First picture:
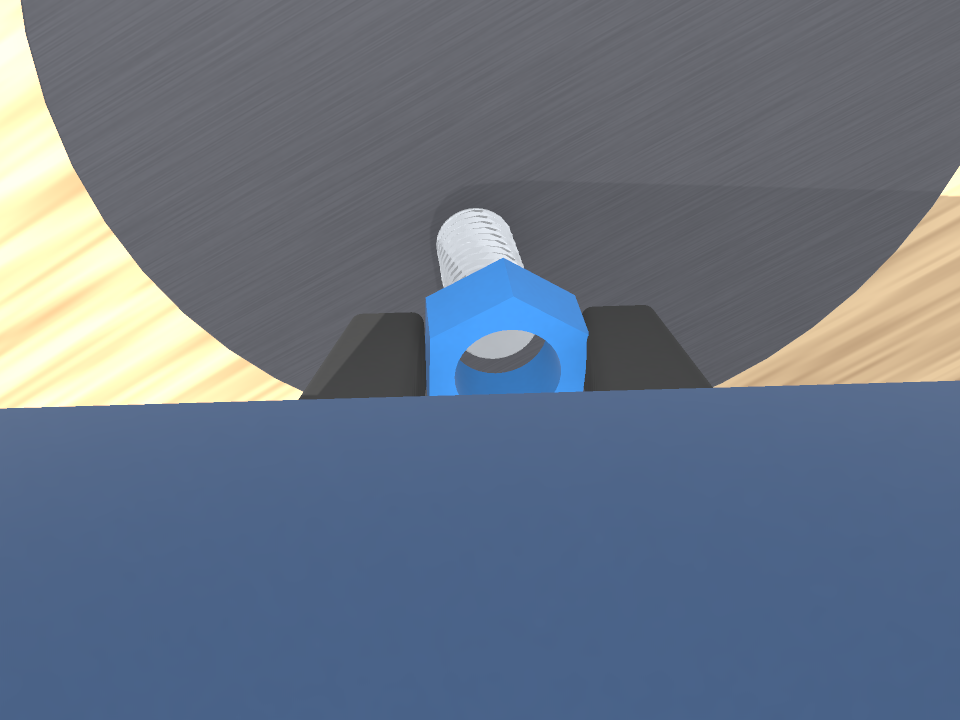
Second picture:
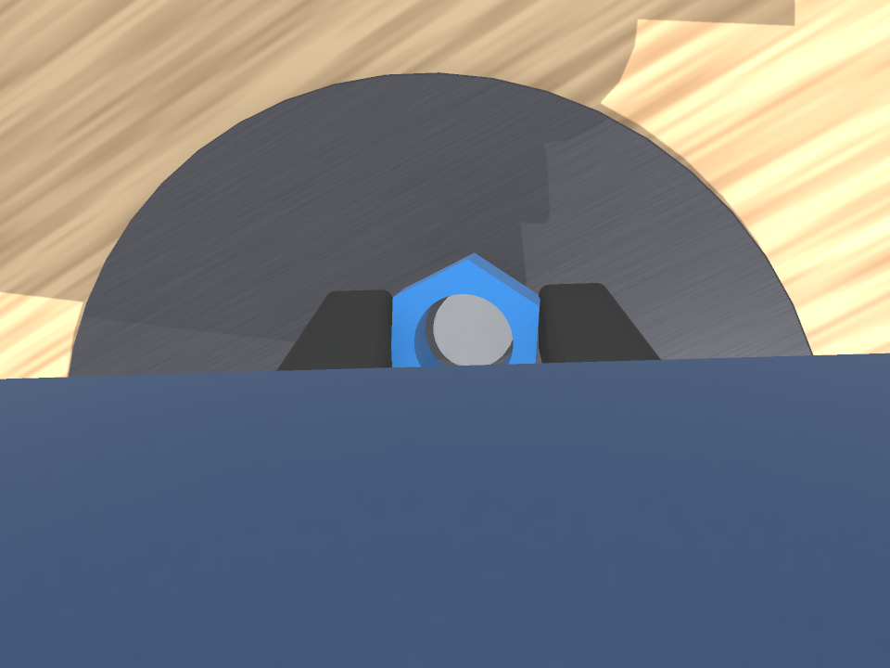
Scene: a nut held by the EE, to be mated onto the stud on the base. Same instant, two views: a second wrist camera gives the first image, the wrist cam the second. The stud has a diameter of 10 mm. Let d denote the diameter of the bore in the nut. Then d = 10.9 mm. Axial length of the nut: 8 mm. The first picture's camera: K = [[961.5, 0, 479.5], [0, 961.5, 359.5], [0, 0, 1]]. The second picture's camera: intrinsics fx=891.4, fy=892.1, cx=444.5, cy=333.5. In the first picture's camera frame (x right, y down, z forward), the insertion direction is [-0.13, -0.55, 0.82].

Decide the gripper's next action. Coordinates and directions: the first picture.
It's lined up and straight, so guide it straight on.
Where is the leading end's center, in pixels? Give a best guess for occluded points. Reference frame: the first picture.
(498, 331)
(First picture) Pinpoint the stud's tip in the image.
(496, 324)
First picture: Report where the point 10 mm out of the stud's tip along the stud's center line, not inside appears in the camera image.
(510, 375)
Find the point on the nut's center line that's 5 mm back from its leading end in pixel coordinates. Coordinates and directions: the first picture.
(503, 356)
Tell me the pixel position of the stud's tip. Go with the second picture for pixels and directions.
(472, 329)
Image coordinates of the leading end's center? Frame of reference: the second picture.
(470, 330)
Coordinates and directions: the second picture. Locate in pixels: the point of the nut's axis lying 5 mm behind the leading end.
(466, 337)
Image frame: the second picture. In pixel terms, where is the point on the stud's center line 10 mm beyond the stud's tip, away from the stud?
(460, 344)
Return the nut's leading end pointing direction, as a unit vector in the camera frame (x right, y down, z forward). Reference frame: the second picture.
[0.12, -0.18, 0.98]
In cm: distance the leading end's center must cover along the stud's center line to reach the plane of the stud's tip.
0.1 cm
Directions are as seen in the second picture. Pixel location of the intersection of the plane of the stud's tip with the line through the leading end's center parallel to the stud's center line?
(472, 328)
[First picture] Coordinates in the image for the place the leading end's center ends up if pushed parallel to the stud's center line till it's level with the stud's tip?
(496, 325)
